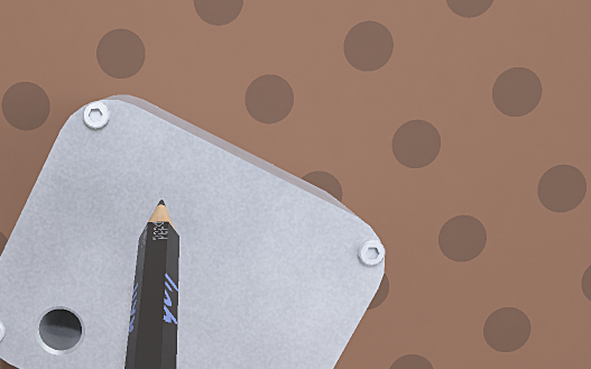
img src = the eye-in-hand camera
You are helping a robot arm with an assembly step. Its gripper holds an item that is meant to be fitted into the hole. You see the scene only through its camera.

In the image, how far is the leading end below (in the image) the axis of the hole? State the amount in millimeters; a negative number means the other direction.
-32

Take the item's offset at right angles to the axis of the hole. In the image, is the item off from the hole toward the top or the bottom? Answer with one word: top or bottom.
top

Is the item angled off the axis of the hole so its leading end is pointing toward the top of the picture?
yes

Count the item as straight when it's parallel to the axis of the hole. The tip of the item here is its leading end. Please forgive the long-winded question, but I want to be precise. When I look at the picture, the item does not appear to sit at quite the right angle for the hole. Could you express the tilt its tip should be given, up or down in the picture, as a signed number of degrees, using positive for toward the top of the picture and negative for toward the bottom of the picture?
-17.8°

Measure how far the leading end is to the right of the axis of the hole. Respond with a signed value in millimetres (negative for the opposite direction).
23

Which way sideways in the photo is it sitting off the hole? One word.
right

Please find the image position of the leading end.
(161, 201)

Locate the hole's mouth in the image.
(59, 330)

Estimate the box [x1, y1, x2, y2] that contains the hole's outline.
[38, 309, 81, 351]

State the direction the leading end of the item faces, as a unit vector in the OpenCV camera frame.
[0.03, -0.46, 0.89]

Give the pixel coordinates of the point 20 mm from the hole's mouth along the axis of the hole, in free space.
(45, 360)

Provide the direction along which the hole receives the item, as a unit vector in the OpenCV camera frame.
[0.03, -0.17, 0.99]

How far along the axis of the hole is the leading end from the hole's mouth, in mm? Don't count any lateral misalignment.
14 mm

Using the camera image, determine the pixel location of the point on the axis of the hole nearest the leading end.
(50, 350)

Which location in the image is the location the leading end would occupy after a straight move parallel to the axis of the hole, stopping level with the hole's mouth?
(163, 191)
